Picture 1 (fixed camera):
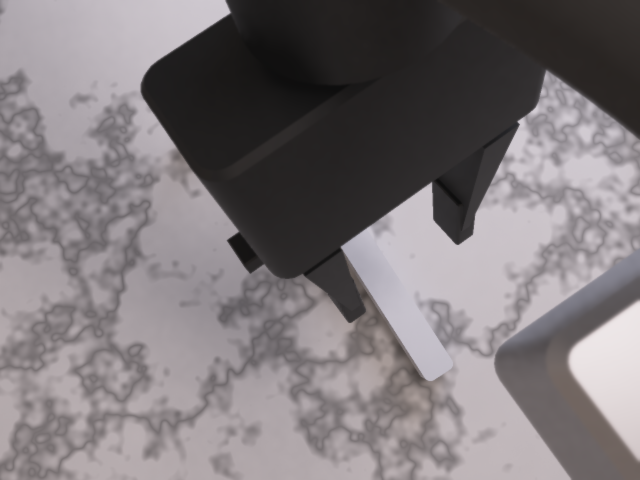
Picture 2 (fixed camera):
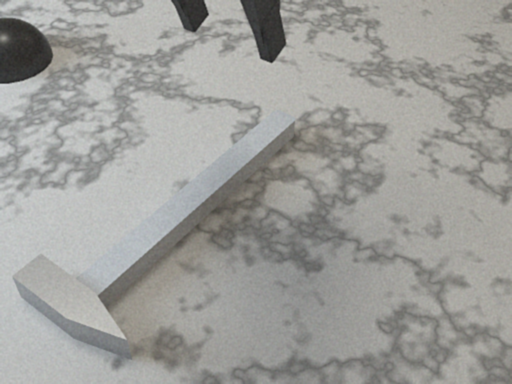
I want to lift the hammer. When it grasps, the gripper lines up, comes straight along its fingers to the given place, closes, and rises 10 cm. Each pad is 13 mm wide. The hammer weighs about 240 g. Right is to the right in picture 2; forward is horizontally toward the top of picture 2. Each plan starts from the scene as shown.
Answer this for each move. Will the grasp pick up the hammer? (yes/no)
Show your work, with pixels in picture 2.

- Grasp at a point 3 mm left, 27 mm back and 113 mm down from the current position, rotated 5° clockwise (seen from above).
Open fingertips: (205, 192) and (256, 223)
Their height above the table: 0 mm
Way in: a finger hits the hammer at (189, 186).
Answer: no

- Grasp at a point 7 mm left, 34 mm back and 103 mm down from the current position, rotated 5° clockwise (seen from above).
Open fingertips: (197, 189) and (249, 221)
Their height above the table: 10 mm
Way in: a finger hits the hammer at (185, 191).
Answer: no
